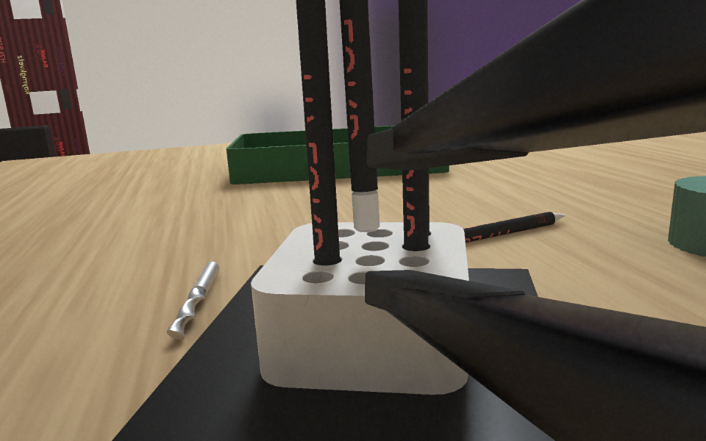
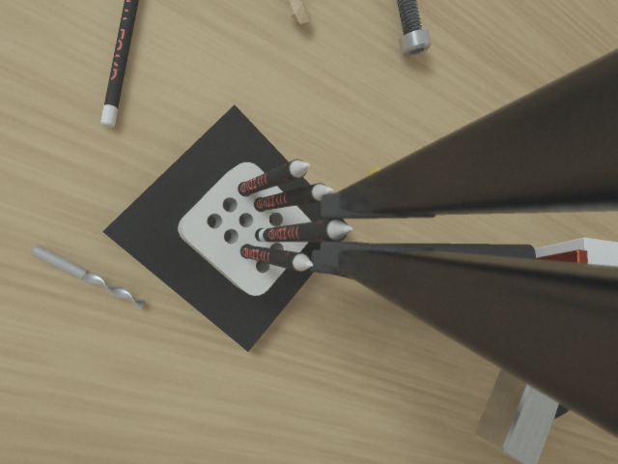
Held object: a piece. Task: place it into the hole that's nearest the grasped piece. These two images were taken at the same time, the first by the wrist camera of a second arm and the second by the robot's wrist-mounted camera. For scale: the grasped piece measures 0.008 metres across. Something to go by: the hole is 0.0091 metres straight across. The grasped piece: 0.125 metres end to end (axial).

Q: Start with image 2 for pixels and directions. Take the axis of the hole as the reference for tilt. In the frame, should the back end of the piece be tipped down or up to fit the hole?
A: down
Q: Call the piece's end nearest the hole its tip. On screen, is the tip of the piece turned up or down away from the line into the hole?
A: down
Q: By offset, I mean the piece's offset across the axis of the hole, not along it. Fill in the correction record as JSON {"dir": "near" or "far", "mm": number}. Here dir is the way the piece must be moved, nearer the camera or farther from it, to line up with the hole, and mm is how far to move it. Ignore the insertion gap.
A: {"dir": "far", "mm": 1}
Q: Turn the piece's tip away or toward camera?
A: toward
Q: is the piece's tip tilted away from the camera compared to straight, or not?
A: yes
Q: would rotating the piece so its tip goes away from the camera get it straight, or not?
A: no
